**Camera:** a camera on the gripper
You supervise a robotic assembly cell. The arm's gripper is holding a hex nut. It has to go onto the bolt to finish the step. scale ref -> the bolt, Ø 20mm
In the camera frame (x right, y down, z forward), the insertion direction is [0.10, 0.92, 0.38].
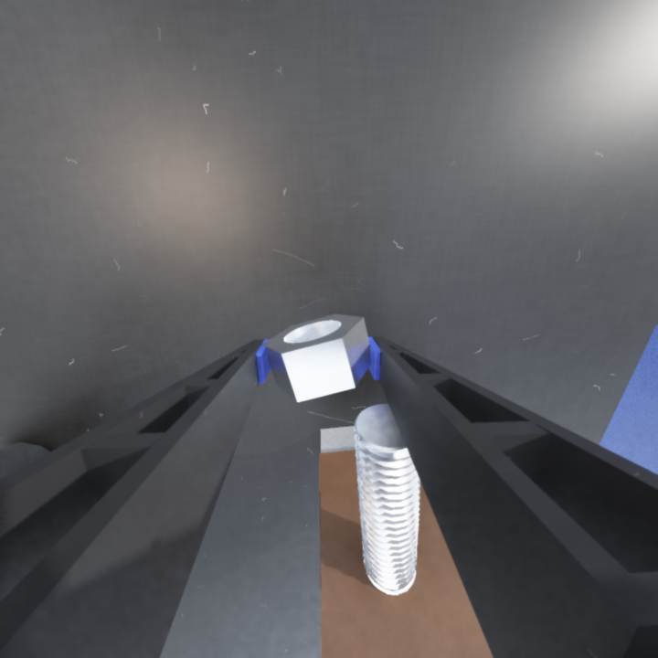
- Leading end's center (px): (324, 373)
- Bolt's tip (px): (387, 423)
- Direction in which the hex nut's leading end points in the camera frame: [0.26, 0.92, 0.28]
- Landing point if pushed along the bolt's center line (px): (326, 383)
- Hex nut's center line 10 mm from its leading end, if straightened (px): (322, 349)

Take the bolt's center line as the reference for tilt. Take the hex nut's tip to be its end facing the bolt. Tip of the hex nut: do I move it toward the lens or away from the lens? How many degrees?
Away from the lens, 5°

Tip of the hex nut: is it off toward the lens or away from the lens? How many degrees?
Toward the lens, 5°

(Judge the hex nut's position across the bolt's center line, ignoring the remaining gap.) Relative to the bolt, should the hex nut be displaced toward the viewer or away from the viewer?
Toward the viewer

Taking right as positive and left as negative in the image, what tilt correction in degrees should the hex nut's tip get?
-10°

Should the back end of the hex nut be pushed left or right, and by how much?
Right, 10°
